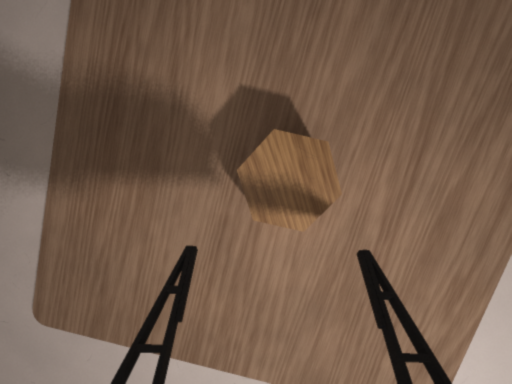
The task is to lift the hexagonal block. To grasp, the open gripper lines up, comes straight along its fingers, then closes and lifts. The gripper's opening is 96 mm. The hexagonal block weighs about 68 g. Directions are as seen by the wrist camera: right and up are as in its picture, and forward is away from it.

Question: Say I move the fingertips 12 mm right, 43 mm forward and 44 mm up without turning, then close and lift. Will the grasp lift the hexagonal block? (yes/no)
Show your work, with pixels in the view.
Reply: Open fingertips: (226, 179) and (348, 181)
Their height above the table: 5 mm
Way in: clear.
The fingers overlap it by 41 mm from their tips.
Width at the pads: 66 mm
Once gripped, the pads press on it about 10° from head-on.
Weight: about 68 g
Center of mass: (286, 179)
The pads can hold that.
Answer: yes

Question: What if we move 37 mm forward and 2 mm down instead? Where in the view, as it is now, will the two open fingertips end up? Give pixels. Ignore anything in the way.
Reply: (209, 238) and (335, 241)

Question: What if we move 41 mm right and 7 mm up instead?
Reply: (264, 236) and (425, 240)

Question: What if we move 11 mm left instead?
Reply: (179, 247) and (339, 251)

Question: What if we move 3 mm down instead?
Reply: (197, 252) and (357, 256)
